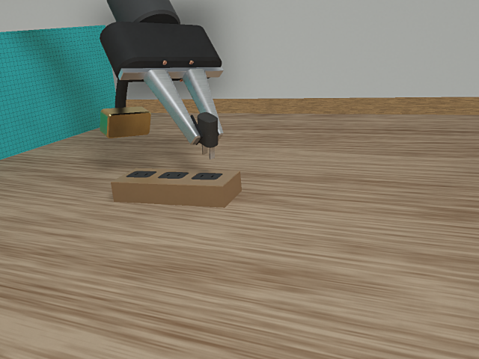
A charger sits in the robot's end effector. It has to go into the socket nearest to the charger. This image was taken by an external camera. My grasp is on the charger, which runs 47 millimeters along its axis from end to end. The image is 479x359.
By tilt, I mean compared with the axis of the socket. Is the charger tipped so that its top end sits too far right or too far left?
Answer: right
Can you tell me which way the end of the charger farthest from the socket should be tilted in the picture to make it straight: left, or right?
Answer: Left
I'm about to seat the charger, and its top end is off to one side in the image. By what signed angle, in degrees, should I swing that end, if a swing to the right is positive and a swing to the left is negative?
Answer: -4°
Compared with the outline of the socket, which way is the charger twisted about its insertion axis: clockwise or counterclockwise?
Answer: It's twisted clockwise.
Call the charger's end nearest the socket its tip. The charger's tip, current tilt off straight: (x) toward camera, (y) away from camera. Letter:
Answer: y
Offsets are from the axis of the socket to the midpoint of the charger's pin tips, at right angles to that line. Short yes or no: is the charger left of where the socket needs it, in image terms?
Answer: No
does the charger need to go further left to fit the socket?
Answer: yes
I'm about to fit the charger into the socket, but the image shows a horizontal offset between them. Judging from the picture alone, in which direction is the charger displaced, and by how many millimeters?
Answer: Right, 3.8 mm.
